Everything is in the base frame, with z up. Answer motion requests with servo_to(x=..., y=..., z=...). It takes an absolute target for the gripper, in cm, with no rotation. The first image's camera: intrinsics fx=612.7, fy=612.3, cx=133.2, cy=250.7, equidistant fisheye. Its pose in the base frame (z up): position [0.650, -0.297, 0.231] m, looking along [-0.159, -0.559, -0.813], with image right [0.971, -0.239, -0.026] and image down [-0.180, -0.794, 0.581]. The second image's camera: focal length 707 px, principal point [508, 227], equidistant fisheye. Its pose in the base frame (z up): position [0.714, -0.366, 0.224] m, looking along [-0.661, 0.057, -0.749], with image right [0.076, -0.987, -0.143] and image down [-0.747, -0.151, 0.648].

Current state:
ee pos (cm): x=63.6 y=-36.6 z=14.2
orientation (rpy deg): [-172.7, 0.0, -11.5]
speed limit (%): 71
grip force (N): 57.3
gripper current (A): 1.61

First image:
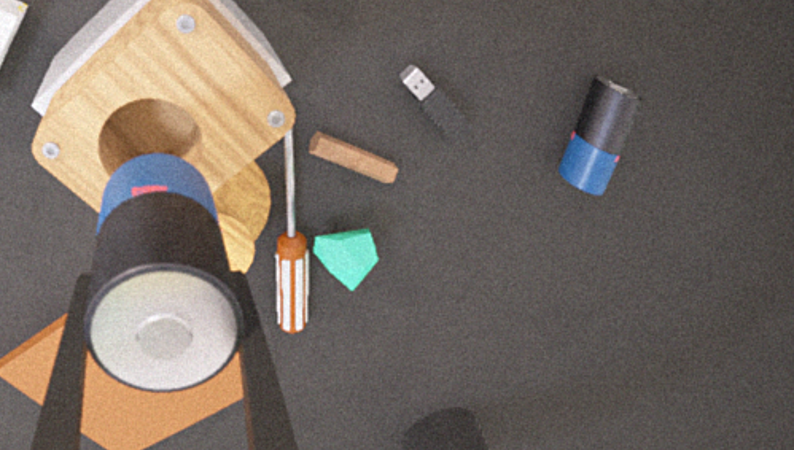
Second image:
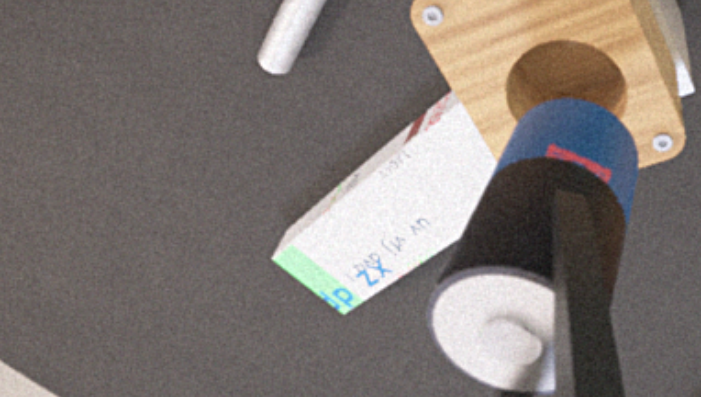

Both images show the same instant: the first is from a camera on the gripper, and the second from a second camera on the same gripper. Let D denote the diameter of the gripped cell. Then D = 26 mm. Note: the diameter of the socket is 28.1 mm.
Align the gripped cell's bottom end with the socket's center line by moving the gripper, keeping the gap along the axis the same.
servo_to(x=63.5, y=-36.3, z=14.2)
